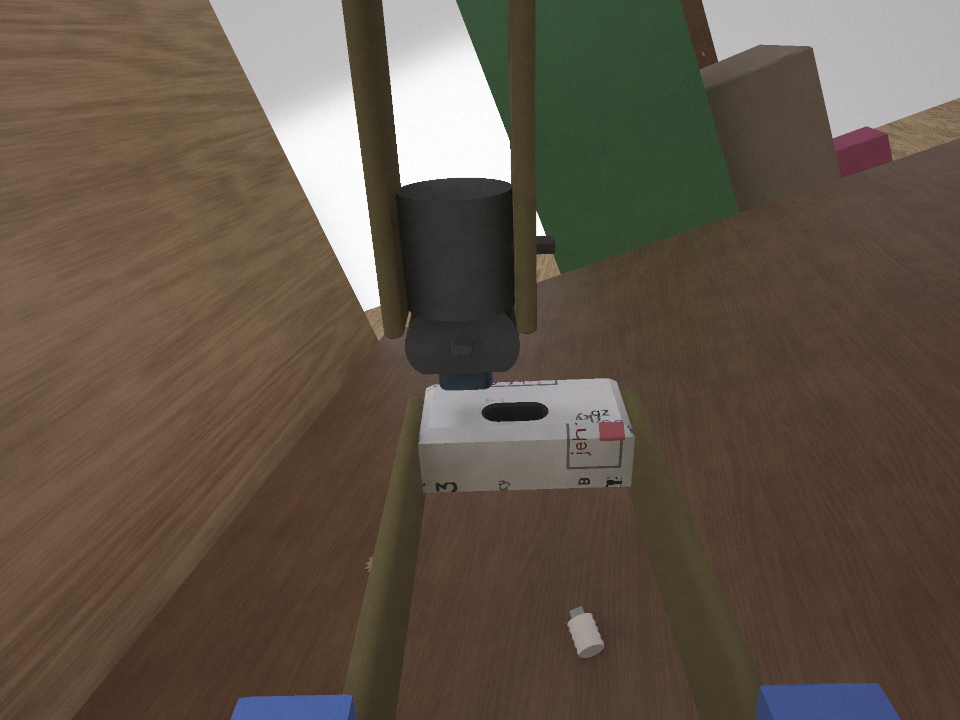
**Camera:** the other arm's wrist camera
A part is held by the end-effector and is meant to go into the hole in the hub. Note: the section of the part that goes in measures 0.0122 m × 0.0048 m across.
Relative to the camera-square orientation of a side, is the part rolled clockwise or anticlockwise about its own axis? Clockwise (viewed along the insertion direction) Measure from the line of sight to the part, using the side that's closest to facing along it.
Clockwise

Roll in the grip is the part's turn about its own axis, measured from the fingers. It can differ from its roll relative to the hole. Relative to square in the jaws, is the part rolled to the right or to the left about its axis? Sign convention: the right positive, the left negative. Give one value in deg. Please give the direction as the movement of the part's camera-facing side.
0

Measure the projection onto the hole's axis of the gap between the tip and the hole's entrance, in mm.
6 mm

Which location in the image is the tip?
(466,384)

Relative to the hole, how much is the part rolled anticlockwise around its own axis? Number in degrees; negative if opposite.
0

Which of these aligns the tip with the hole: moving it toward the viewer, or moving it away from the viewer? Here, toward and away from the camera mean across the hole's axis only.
Toward

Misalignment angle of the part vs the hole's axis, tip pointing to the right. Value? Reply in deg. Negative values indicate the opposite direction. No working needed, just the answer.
0

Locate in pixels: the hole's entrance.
(515,411)

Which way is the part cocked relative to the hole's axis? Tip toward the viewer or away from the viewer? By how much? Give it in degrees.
0 degrees
